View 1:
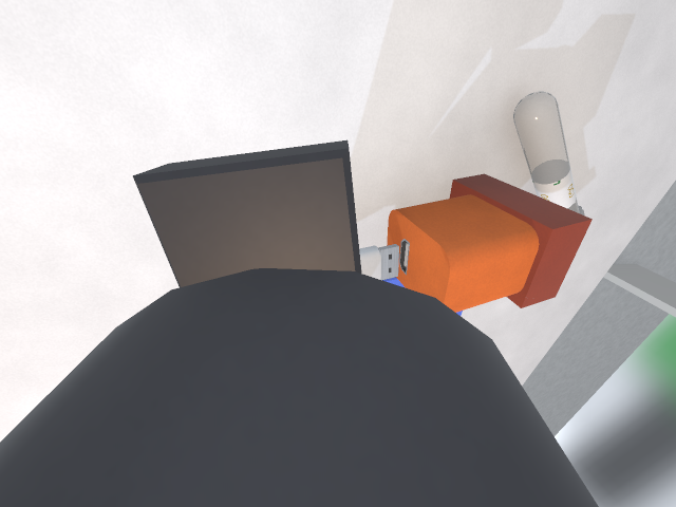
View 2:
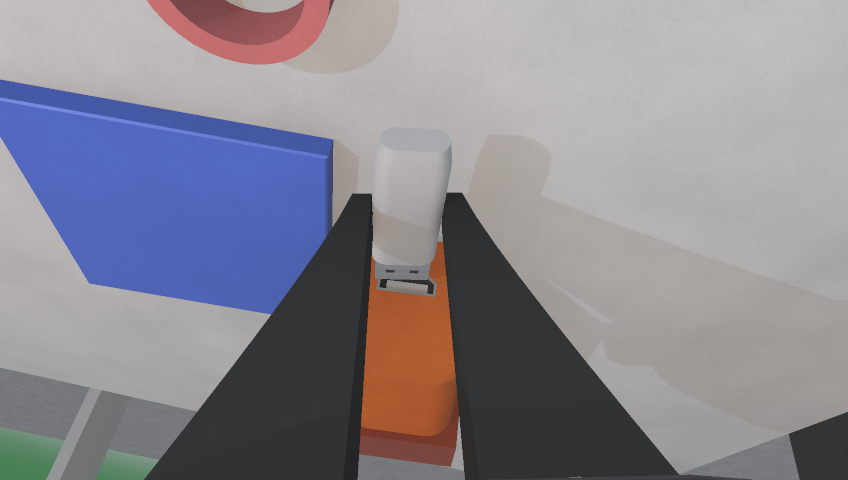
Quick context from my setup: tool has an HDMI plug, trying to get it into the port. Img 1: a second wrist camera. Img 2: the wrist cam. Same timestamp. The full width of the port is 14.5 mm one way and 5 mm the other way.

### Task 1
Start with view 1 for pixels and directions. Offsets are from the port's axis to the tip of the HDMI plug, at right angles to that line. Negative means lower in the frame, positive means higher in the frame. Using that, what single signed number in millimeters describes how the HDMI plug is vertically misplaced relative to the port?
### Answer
-0.7 mm

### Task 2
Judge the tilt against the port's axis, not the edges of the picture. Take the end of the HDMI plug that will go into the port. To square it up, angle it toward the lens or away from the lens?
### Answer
Toward the lens

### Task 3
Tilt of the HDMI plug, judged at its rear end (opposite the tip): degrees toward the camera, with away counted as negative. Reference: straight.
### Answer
2°

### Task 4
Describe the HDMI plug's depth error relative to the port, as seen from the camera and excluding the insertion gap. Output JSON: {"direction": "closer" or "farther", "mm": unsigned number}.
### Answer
{"direction": "farther", "mm": 2.1}

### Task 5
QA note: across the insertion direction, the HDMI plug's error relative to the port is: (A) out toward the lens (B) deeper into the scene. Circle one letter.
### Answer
B

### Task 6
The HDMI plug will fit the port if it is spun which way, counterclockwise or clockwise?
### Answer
clockwise

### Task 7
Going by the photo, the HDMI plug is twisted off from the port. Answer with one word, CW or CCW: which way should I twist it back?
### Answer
CW
